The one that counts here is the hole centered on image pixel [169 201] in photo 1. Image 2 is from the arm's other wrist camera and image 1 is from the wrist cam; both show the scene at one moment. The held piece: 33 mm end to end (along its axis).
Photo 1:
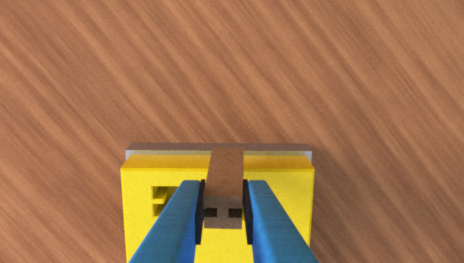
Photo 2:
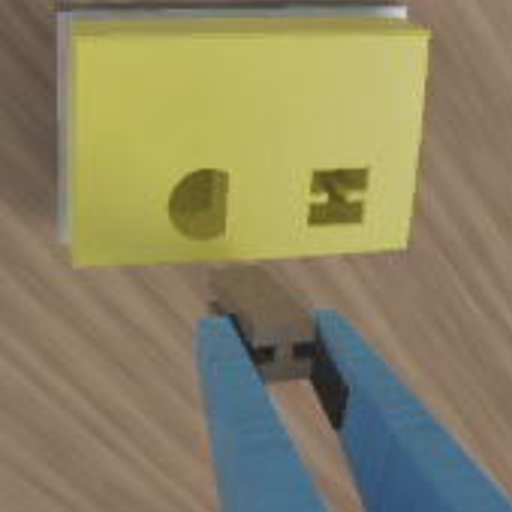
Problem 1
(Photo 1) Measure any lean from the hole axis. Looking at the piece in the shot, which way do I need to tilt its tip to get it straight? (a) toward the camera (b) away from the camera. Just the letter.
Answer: b
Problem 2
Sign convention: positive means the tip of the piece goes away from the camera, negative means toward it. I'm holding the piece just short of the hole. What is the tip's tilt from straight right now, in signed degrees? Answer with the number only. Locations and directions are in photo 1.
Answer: -8
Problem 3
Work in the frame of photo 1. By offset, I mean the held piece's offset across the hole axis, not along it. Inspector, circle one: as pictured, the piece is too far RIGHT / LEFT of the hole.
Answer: Right
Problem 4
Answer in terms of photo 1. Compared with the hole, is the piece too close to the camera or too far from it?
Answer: Too close
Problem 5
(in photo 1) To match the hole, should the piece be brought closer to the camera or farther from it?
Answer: Farther
